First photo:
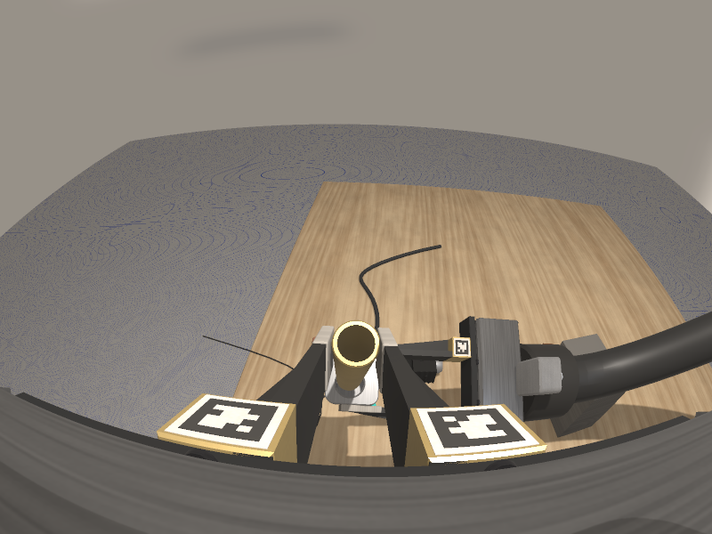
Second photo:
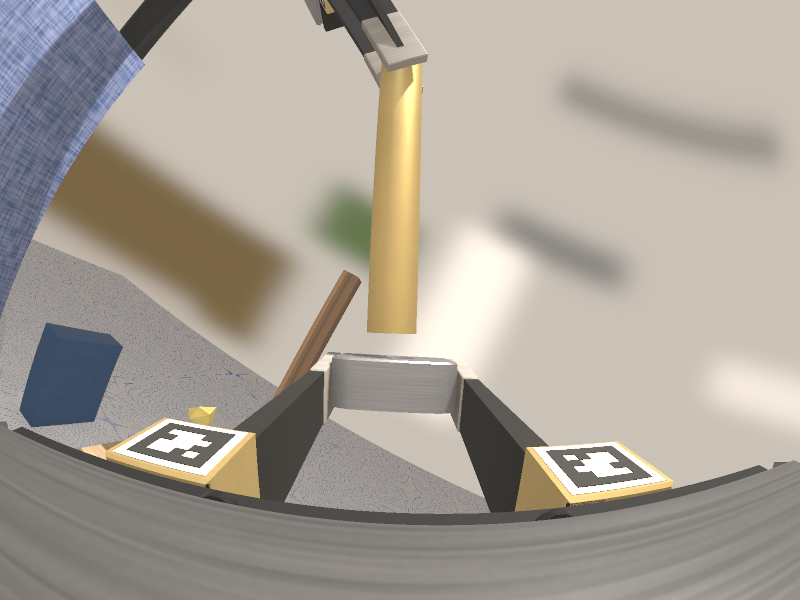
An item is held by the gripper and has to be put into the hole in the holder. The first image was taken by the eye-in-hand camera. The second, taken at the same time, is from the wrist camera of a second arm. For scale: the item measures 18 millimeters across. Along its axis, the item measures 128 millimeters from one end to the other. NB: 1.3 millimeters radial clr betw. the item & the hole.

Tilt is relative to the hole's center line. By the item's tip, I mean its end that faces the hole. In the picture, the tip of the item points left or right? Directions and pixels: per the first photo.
left

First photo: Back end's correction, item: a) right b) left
b

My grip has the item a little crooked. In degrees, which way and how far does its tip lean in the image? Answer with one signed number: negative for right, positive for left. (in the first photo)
2°

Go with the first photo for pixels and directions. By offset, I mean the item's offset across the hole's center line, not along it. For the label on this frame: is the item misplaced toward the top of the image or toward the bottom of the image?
Top

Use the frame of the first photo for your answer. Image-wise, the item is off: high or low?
High
